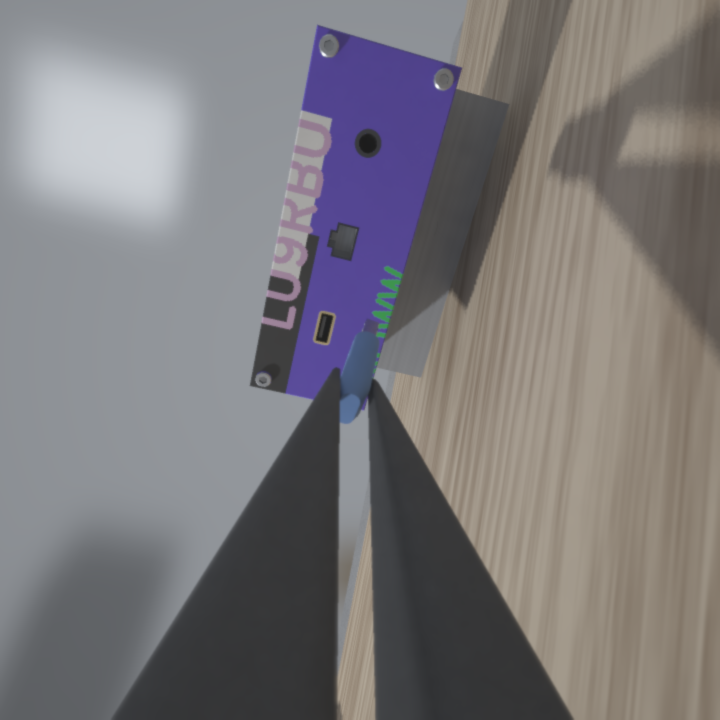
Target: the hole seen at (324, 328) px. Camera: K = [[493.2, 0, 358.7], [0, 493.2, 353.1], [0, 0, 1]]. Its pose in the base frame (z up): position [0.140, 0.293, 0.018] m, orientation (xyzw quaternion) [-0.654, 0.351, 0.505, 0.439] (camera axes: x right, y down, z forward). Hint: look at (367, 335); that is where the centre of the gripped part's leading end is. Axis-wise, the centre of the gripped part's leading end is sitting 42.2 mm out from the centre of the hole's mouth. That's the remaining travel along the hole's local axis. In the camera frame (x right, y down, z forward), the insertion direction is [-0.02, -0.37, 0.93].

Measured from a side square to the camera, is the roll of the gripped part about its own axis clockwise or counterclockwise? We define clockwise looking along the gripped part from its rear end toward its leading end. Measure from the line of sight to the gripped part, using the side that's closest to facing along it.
Clockwise
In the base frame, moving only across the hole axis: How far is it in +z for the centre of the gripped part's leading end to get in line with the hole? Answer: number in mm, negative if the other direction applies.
13
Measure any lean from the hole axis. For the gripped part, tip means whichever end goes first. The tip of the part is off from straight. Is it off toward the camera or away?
toward
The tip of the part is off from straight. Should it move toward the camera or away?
away
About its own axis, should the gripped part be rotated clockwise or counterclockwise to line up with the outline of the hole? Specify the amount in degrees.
5° counterclockwise
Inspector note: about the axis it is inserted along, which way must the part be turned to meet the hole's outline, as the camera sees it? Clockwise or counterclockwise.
counterclockwise
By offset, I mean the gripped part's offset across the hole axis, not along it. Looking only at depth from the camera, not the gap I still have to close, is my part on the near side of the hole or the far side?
It's on the near side.
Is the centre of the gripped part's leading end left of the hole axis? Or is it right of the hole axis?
Right
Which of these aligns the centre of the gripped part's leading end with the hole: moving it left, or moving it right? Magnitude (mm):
16 mm left
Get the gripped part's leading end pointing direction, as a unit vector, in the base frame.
[0.14, 0.98, -0.12]
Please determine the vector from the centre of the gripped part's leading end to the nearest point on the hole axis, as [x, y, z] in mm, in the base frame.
[-15.2, 0.0, 13.3]
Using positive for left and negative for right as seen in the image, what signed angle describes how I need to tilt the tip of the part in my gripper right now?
8°
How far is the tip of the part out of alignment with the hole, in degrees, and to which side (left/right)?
8 degrees, right
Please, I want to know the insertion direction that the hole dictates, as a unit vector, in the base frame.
[0.00, 1.00, 0.00]
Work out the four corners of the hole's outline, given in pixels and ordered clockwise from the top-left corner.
(321, 312), (333, 315), (327, 343), (315, 340)
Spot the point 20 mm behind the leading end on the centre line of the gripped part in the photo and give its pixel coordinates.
(359, 364)
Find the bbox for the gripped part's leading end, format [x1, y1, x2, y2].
[355, 317, 379, 352]
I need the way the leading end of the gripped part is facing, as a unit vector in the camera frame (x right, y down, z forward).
[0.13, -0.46, 0.88]
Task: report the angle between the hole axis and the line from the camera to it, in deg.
19
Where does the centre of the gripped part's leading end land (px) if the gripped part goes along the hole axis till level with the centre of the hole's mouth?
(364, 301)
